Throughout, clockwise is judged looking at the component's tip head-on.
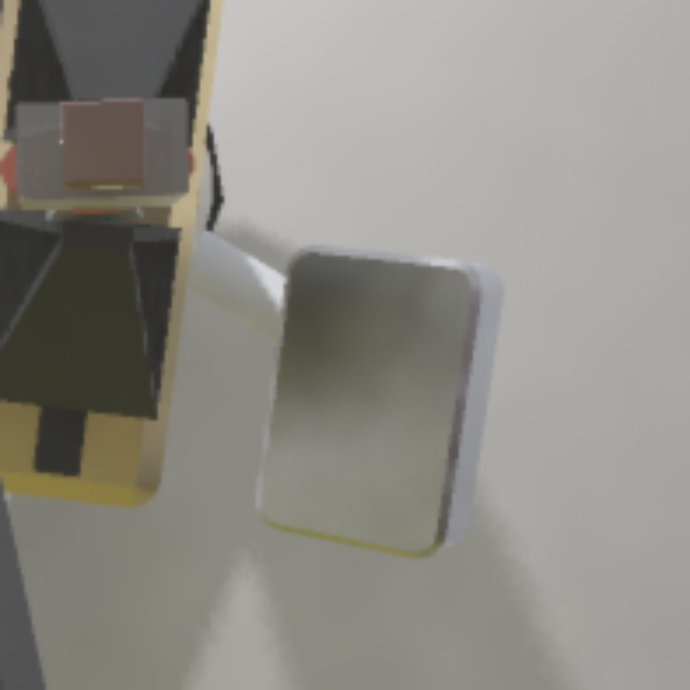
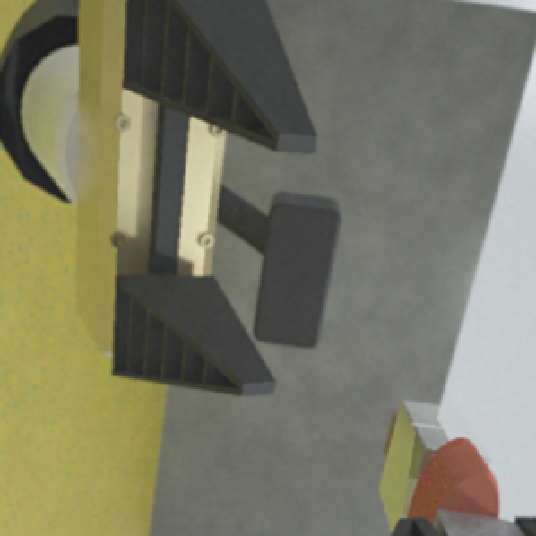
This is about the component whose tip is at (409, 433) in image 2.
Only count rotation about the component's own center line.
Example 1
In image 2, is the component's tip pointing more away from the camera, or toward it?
Away
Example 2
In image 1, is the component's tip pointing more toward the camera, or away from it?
Toward
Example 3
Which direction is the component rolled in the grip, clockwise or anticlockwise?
Anticlockwise
